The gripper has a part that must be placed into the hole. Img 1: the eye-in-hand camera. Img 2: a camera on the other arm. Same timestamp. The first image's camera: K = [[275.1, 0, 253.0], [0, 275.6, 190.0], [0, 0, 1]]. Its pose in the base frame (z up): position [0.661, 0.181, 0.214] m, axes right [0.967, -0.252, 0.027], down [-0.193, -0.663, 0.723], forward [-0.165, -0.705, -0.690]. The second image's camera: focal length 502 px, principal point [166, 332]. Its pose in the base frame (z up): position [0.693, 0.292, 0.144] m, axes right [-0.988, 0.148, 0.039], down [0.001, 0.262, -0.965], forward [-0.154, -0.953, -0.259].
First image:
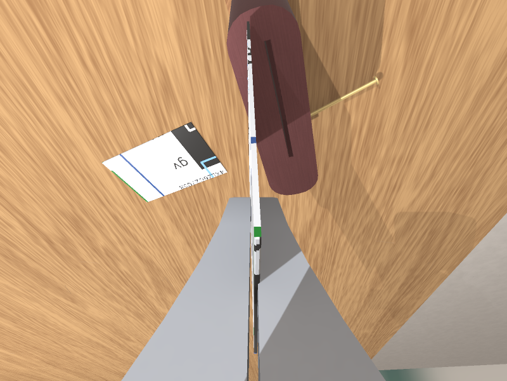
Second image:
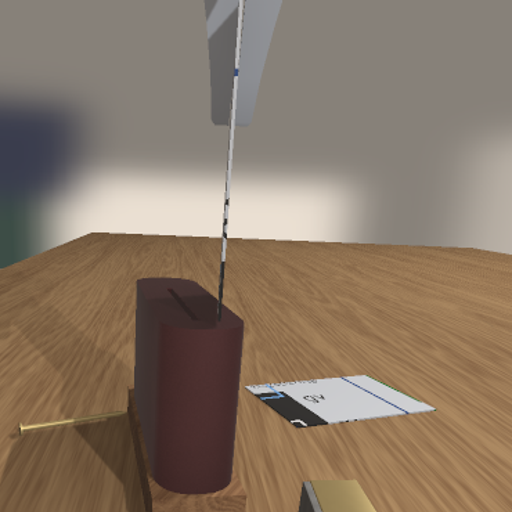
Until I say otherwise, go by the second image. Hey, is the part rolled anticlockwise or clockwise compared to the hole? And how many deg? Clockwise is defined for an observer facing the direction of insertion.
clockwise, 15°

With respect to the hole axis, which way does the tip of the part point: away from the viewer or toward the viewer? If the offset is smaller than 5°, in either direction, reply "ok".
ok

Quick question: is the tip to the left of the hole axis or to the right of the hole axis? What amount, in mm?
right, 13.5 mm

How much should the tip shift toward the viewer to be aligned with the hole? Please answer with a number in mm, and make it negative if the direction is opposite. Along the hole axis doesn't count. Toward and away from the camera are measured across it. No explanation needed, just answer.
-6.8

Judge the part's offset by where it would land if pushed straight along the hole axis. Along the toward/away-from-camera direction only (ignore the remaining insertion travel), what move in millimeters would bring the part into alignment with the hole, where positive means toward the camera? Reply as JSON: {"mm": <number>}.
{"mm": -6.8}
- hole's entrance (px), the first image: [281, 108]
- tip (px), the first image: [249, 96]
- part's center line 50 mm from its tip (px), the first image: [251, 184]
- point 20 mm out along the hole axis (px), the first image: [286, 135]
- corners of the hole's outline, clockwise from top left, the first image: [264, 42], [270, 40], [293, 156], [289, 157]
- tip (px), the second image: [219, 303]
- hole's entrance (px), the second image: [180, 301]
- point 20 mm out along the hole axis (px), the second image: [183, 245]
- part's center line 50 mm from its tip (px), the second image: [230, 149]
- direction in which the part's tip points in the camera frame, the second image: [-0.04, 0.97, 0.26]
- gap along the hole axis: 1.4 mm
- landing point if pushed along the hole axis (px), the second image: [219, 308]
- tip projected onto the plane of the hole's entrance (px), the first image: [248, 94]

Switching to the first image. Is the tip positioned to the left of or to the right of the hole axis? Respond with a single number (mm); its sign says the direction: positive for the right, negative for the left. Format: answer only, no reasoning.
-12.7

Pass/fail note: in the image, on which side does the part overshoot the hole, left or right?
Left

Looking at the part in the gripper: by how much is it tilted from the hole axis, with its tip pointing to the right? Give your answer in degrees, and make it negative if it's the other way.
0
